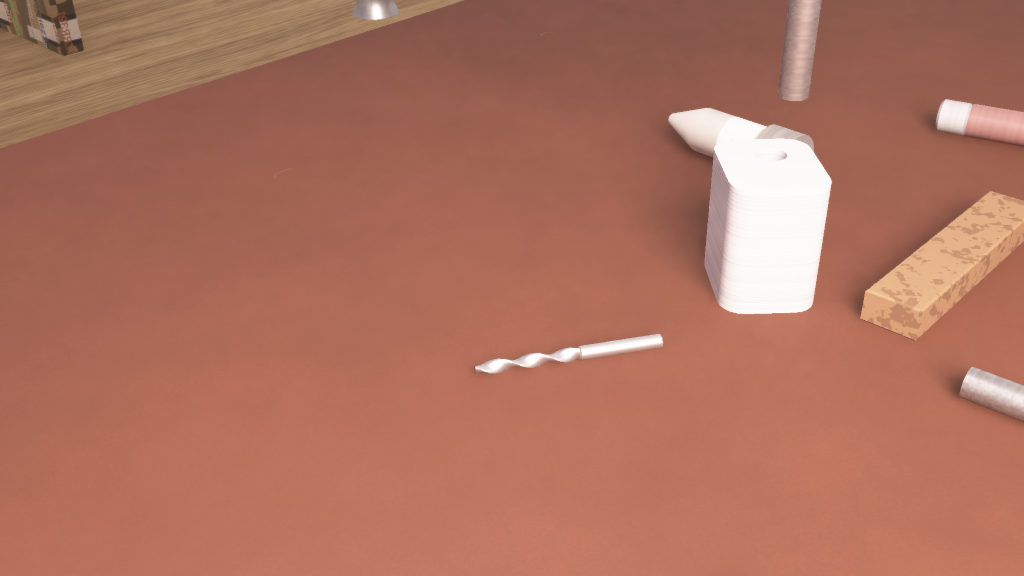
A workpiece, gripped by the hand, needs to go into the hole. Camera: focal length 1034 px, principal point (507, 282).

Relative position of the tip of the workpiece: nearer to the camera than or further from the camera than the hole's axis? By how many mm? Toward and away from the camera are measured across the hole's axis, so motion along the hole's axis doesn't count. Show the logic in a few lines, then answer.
Bottom at (792, 95), hole at (771, 154)
Gap along the axis ≈ 17.3 mm
Pushed straight in, it lands at (785, 151)
Its miss has a component of 4.4 px further from the camera
Scale that way ≈ 1.38 px/mm
Offset = 4.4 / 1.38 = 3.2 mm
Answer: Further, 3.2 mm
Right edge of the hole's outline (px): (787, 156)
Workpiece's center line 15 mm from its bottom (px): (799, 44)
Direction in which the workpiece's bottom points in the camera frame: [0.02, 0.85, 0.52]
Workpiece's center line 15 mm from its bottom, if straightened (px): (799, 44)
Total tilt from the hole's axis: 0 degrees
